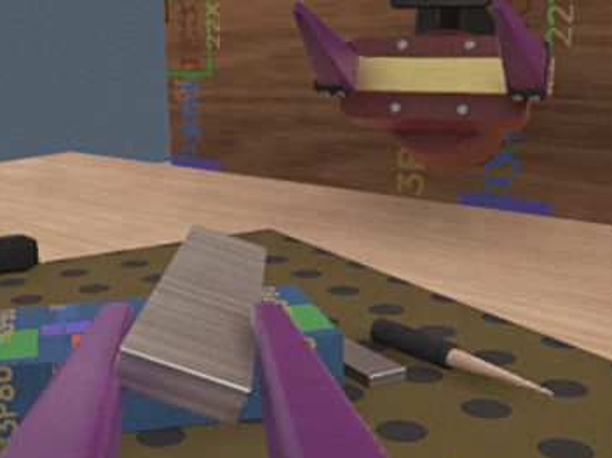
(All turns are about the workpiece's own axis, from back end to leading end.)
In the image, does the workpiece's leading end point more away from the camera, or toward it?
Away
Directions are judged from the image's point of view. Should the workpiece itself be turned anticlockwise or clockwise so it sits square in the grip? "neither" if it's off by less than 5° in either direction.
Anticlockwise
